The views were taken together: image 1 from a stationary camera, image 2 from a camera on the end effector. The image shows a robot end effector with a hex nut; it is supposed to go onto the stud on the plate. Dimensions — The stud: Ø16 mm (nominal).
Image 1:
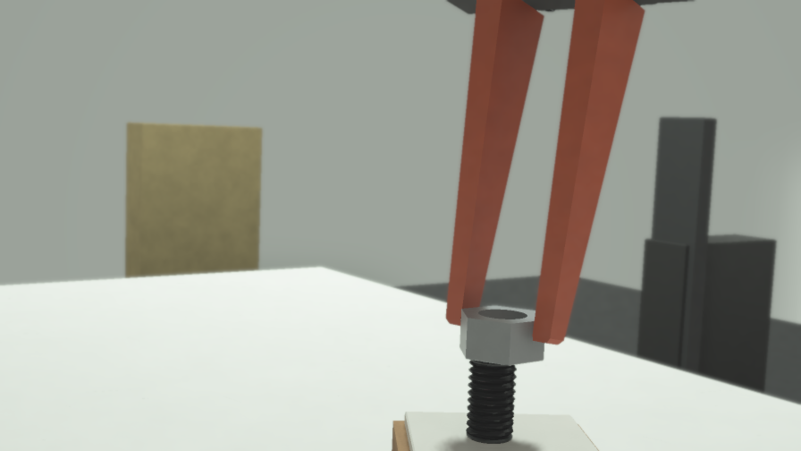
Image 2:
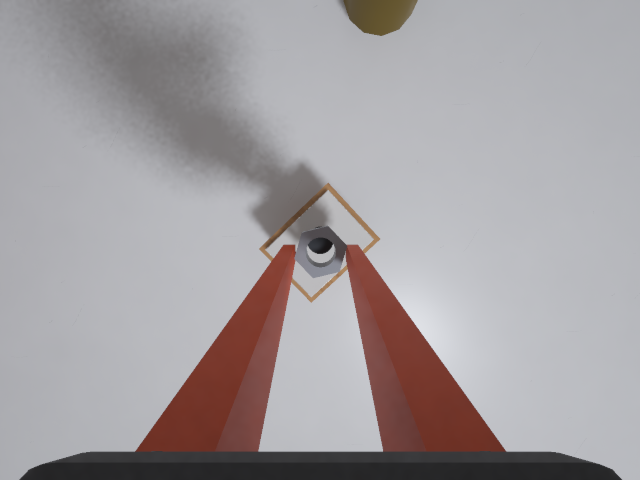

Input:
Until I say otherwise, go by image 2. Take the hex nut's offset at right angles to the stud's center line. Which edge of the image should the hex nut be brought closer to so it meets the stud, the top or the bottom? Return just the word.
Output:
top
